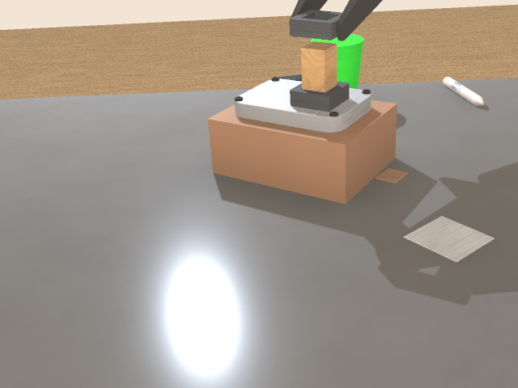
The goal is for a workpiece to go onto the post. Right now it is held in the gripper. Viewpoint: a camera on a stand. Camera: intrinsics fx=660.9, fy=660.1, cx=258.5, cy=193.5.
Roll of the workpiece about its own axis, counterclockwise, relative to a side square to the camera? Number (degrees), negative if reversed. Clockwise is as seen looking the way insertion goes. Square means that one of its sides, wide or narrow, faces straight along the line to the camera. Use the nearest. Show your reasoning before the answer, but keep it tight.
Across its leading end, its midline runs from (300, 30) to (341, 35)
Square to the camera, that would run from (297, 33) to (343, 32)
So it's rolled about 27° clockwise
Final answer: -27
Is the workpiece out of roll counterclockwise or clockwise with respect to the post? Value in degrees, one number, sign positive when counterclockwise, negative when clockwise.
2
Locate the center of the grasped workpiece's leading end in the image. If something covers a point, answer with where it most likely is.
(320, 32)
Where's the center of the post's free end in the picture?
(318, 45)
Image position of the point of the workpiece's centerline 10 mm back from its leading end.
(320, 17)
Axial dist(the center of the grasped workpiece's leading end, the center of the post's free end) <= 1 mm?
no
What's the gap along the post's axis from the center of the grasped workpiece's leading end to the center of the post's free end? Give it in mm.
7.8 mm
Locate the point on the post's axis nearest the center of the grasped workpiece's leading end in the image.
(318, 33)
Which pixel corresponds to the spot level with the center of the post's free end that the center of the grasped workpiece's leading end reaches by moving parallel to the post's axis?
(320, 44)
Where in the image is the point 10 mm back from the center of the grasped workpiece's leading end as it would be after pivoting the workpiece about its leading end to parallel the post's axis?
(320, 17)
